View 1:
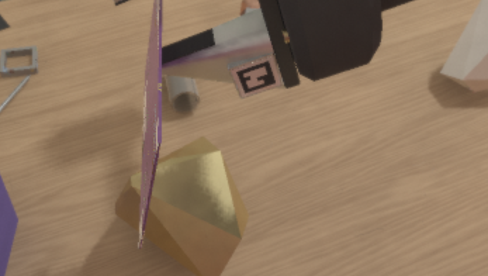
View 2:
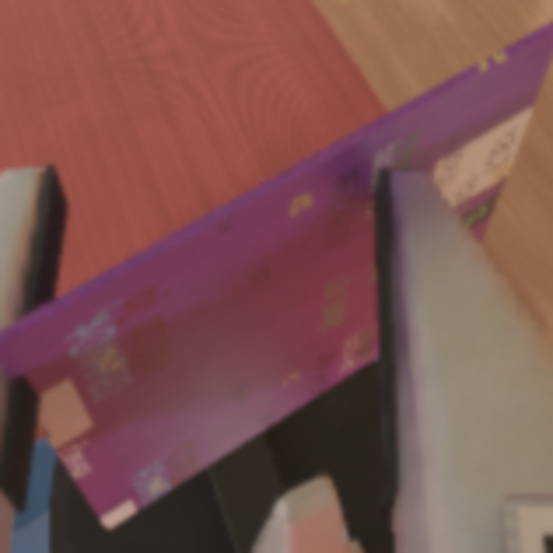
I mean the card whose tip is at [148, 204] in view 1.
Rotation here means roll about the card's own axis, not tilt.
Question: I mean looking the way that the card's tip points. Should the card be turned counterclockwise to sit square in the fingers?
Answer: No
